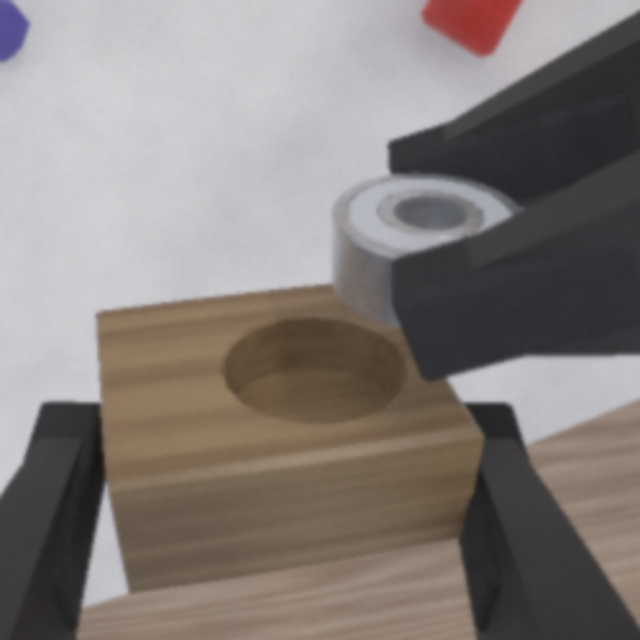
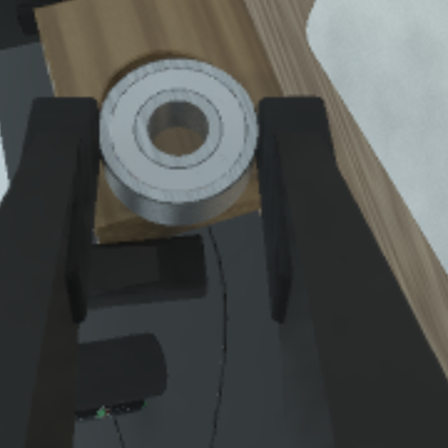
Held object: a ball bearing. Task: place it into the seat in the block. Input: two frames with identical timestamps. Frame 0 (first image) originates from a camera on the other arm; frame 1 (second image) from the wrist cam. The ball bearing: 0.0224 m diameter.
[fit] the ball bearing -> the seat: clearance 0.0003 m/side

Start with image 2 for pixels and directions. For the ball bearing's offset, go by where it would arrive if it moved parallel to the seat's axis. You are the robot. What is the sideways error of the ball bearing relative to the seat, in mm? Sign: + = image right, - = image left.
+2.0 mm
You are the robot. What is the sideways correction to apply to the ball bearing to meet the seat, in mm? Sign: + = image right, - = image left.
-2.0 mm
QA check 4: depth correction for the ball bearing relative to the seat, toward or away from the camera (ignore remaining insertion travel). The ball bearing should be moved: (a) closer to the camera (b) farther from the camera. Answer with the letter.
b
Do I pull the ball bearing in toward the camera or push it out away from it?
Push it out away from the camera, 12.6 mm.
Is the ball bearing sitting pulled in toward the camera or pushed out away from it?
Pulled in toward the camera, 12.6 mm.
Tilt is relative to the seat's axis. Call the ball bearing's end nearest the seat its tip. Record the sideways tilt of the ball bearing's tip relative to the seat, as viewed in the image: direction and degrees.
Right, 2°
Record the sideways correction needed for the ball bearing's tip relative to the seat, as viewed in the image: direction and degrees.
Left, 2°
